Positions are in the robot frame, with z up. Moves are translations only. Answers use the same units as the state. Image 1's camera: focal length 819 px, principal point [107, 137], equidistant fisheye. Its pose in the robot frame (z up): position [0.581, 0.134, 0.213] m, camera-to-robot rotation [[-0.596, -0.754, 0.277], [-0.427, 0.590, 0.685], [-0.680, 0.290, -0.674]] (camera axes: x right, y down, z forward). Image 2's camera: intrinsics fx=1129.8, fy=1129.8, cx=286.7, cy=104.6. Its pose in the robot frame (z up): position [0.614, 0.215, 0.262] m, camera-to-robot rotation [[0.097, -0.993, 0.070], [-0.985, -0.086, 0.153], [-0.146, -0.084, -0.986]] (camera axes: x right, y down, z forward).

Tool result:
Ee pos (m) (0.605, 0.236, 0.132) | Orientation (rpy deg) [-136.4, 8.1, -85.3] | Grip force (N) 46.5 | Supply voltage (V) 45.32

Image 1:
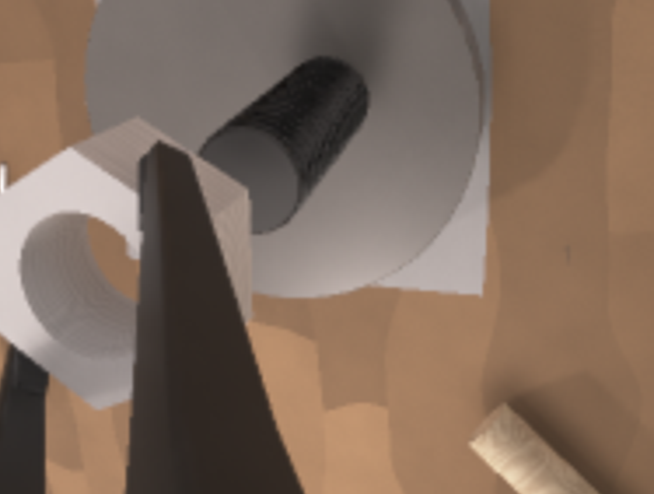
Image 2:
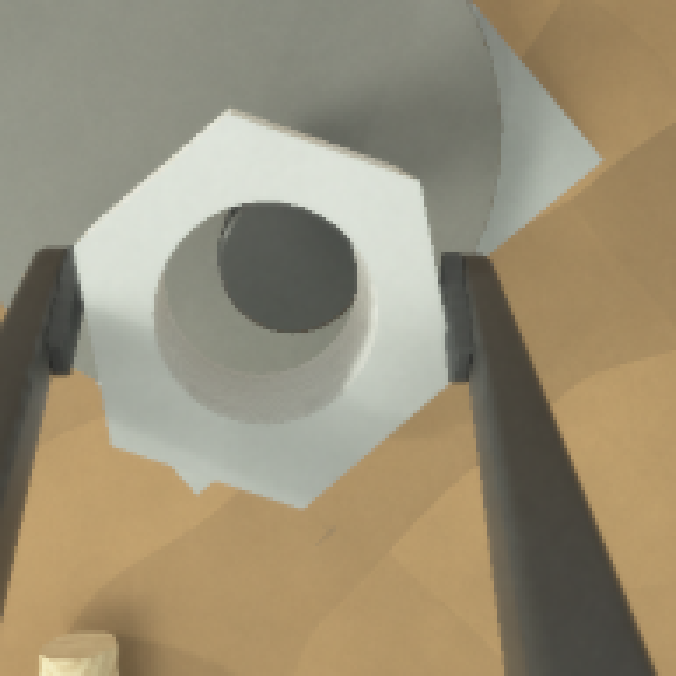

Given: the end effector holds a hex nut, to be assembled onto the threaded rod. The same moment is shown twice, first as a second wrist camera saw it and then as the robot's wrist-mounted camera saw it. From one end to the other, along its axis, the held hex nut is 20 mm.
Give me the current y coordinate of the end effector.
0.236

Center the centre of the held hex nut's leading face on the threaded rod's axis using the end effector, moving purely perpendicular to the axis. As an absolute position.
(0.600, 0.231, 0.130)
